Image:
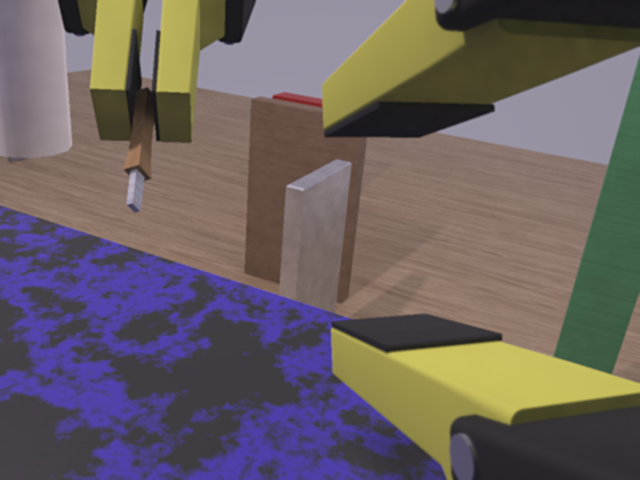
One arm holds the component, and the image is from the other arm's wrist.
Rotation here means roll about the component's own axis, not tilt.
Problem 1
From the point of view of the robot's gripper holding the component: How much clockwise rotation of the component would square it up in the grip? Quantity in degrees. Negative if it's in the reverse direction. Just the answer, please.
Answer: -27
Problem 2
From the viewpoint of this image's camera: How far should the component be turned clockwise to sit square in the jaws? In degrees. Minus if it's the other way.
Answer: 27
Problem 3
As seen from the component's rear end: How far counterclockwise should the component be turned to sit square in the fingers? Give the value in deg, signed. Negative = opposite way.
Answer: 27
